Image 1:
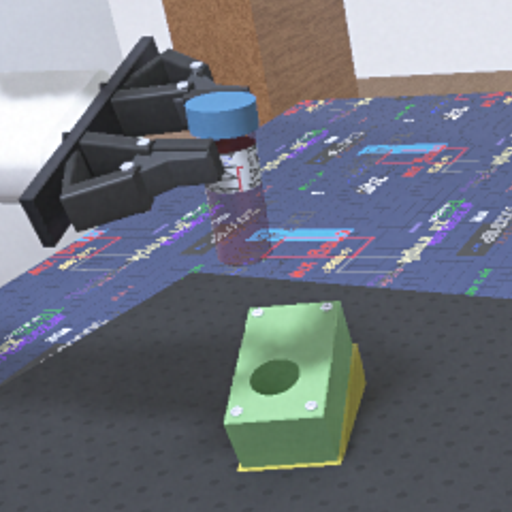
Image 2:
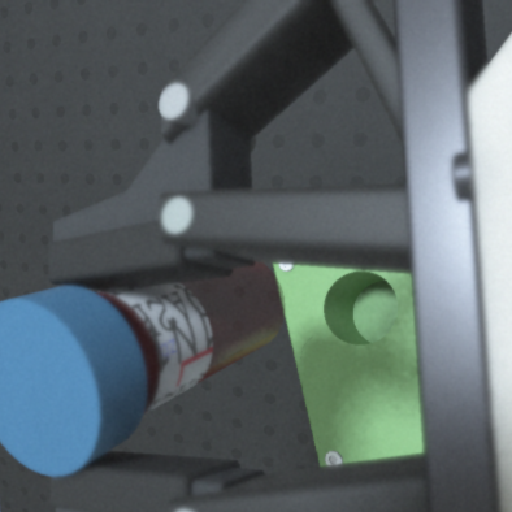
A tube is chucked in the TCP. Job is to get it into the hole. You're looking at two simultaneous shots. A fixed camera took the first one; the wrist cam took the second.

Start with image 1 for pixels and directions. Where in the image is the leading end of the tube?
(245, 256)
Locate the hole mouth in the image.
(274, 377)
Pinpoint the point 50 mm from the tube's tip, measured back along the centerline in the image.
(225, 133)
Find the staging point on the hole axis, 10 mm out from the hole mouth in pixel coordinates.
(269, 360)
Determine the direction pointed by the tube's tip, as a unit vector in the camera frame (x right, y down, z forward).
[0.04, 0.84, 0.54]
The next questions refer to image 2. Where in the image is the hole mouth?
(359, 307)
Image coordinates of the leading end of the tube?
(241, 301)
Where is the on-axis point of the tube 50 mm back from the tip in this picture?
(88, 365)
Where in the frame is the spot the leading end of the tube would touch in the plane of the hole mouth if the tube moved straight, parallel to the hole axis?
(346, 317)
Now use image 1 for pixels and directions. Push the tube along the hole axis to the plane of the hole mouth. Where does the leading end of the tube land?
(285, 373)
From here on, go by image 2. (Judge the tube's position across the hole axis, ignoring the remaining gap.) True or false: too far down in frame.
True
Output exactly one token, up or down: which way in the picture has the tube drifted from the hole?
down
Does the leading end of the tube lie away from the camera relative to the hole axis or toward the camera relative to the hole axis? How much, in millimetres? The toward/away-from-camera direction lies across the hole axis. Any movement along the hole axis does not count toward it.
away, 3.6 mm
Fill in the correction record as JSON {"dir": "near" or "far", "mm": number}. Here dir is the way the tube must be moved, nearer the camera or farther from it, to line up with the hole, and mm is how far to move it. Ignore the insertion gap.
{"dir": "near", "mm": 3.6}
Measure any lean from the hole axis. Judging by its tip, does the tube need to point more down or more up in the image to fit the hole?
down
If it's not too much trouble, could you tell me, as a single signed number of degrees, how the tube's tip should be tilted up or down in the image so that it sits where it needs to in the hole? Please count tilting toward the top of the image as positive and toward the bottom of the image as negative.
-16°
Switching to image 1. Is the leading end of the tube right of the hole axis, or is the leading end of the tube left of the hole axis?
right
